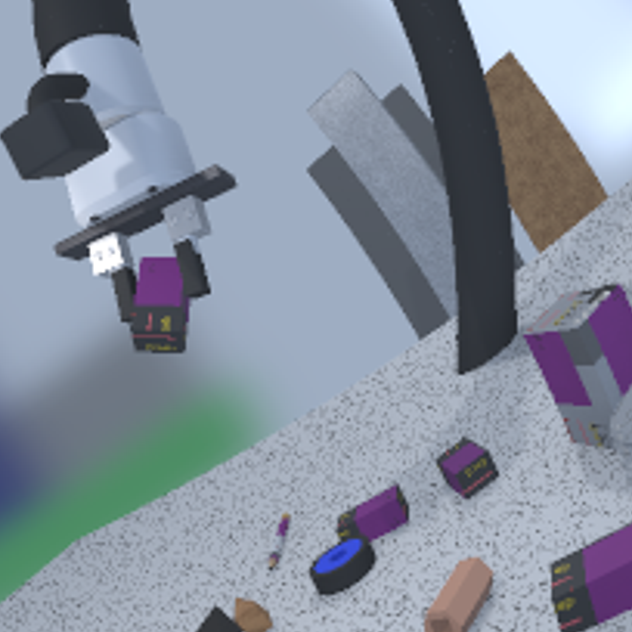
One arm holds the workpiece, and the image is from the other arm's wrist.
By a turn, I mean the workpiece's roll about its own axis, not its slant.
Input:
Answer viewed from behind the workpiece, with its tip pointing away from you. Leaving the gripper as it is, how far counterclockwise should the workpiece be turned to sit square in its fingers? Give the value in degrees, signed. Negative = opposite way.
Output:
-26
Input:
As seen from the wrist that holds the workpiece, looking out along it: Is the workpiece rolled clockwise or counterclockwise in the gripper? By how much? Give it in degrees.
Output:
counterclockwise, 26°
